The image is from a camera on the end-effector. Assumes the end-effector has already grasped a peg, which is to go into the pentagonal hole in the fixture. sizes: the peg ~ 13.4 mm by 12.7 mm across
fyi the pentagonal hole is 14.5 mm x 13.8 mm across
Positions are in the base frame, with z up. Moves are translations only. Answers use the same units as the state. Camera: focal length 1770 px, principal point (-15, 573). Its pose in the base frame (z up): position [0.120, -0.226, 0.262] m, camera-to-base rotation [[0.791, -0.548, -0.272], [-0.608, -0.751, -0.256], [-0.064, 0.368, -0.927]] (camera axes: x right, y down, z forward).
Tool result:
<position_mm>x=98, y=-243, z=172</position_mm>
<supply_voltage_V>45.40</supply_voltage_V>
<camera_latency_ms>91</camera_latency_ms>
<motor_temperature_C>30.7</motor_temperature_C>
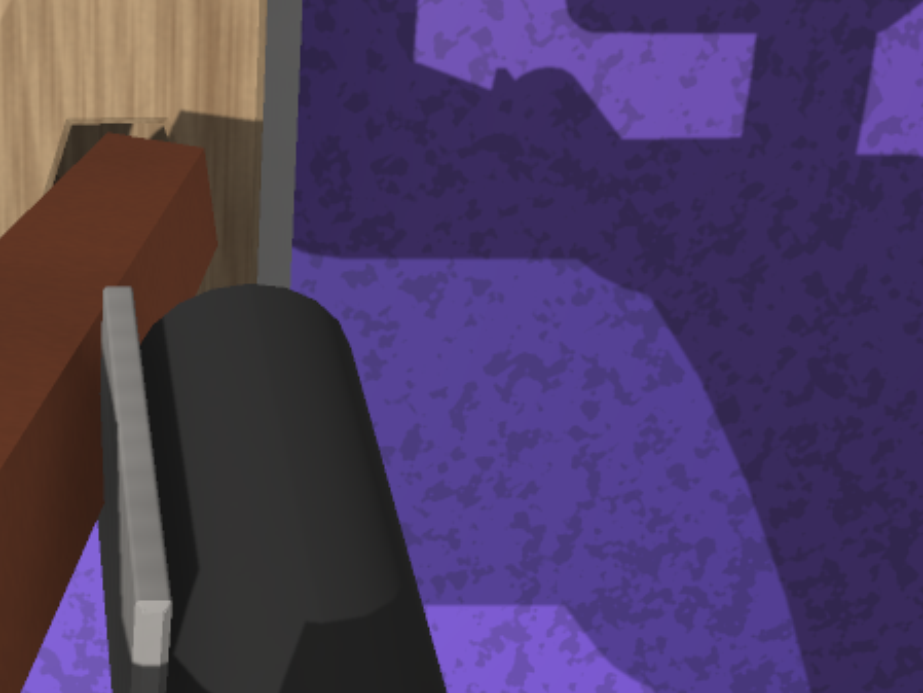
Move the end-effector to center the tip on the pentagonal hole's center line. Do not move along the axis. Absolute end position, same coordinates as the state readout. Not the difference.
x=95, y=-244, z=172
